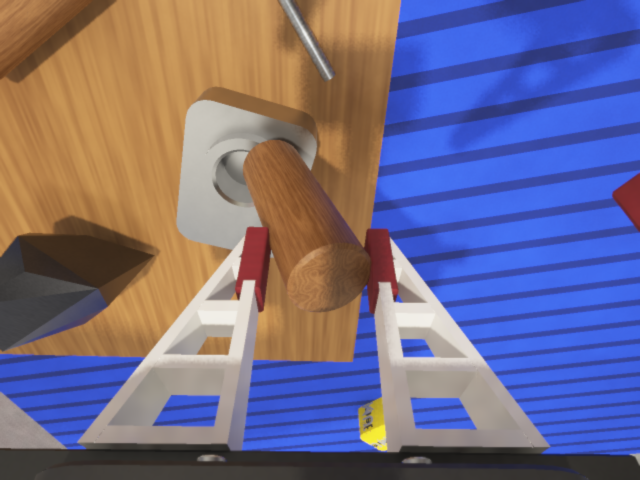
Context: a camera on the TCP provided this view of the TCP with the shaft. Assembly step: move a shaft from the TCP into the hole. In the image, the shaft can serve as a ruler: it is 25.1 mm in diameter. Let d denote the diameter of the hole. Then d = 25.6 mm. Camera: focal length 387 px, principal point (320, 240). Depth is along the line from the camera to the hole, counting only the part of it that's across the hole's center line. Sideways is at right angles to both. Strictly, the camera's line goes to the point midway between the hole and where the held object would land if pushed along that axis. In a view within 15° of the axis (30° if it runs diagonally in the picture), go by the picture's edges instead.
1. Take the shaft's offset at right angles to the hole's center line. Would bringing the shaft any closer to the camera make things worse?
Yes
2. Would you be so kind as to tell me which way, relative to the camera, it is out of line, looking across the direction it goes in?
Toward the camera
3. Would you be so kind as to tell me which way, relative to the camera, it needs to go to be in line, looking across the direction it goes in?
Away from the camera
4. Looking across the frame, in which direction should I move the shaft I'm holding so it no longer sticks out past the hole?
To the left.
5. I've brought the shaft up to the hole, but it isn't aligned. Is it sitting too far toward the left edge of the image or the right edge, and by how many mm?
The right edge, 10 mm
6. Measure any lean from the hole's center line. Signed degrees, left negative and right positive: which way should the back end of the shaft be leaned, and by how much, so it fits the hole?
-18°
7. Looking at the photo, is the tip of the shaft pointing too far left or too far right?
It's pointing too far left.
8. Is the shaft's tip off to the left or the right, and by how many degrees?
The left, 18°
